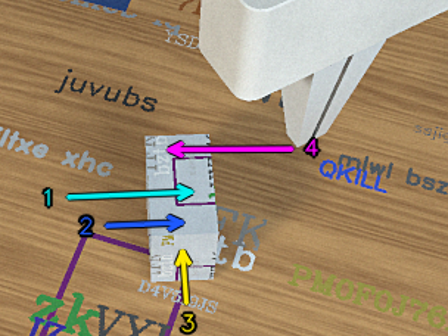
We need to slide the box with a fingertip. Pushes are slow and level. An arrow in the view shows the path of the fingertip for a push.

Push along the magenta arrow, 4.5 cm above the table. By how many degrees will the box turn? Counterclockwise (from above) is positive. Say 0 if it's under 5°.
40
